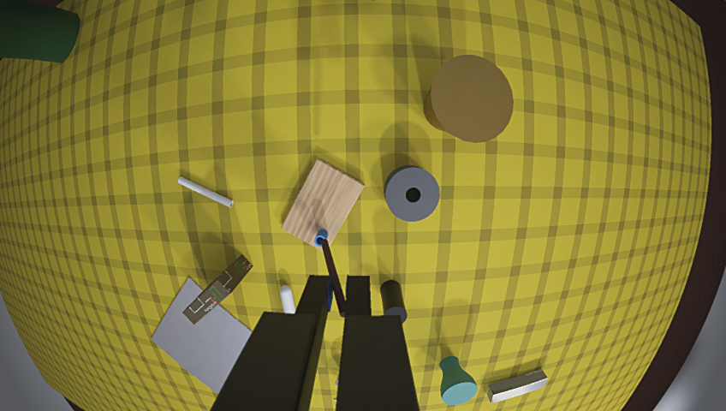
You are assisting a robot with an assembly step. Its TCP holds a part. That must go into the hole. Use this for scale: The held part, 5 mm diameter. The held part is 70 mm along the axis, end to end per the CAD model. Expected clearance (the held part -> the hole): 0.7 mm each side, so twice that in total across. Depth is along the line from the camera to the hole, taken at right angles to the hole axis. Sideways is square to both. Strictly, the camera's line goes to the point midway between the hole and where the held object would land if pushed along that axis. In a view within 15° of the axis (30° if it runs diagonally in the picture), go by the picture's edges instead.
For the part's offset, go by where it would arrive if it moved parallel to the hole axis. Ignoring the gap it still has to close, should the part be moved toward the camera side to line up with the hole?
No
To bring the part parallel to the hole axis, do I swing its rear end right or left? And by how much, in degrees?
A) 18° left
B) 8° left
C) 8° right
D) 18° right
A
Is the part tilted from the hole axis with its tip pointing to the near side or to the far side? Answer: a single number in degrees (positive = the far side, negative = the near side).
-5
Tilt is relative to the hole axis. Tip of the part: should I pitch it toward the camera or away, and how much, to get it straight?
Away, 5°
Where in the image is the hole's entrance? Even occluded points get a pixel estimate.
(320, 241)
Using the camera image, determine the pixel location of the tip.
(324, 241)
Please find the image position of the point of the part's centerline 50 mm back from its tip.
(337, 288)
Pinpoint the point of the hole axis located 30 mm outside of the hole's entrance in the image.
(313, 256)
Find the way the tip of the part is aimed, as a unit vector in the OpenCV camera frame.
[-0.25, -0.41, 0.88]
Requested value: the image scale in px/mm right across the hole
1.3
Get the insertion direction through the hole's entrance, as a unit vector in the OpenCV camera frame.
[0.00, -0.22, 0.97]
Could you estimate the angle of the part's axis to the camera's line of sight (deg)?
32°
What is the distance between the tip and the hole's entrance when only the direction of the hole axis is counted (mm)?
22.6 mm
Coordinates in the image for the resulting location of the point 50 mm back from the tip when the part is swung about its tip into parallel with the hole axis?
(312, 273)
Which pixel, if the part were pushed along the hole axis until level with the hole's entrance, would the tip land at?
(328, 231)
